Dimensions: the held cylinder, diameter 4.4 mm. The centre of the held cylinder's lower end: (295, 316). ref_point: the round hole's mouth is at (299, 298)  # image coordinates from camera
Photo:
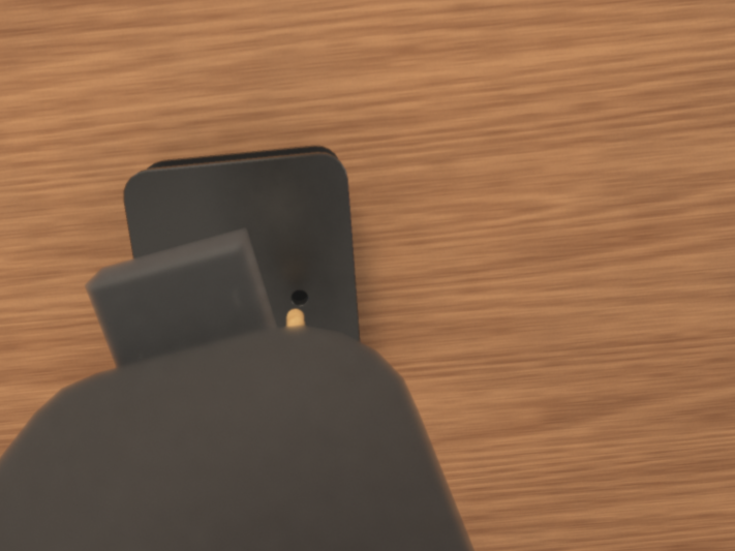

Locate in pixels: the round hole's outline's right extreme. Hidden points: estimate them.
(307, 297)
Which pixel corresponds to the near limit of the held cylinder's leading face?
(295, 310)
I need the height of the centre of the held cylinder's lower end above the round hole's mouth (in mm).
11.5 mm
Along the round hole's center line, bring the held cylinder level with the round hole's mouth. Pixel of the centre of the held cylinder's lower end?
(294, 299)
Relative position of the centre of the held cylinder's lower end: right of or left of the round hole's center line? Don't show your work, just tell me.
Left
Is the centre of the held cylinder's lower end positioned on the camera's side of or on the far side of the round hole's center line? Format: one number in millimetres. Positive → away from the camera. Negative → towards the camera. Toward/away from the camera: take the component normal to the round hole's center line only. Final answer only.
0.3
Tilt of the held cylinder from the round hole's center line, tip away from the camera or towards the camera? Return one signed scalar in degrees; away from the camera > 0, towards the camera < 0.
0
